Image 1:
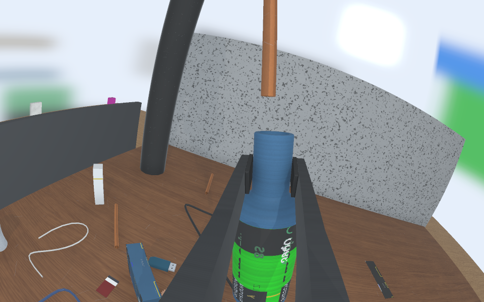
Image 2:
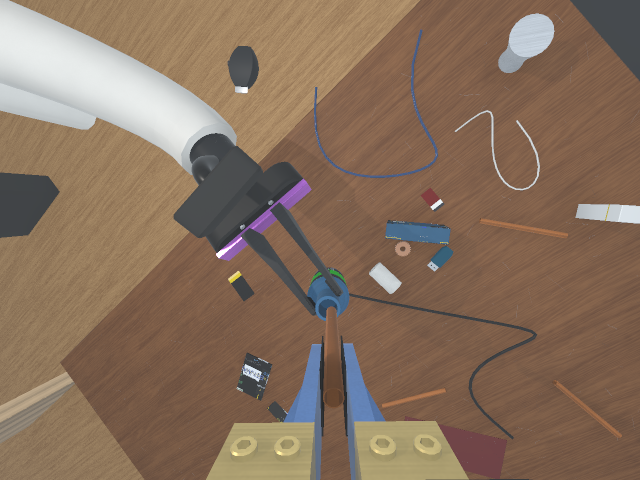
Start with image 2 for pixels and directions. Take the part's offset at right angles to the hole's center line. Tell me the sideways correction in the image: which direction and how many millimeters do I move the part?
Left, 2.6 mm
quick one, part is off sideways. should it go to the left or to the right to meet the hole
to the left
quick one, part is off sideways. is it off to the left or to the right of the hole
to the right
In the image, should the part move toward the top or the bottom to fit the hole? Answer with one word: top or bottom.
bottom
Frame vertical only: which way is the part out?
Toward the top
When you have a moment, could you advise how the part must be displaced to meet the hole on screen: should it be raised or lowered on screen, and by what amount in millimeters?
Lowered, 2.9 mm
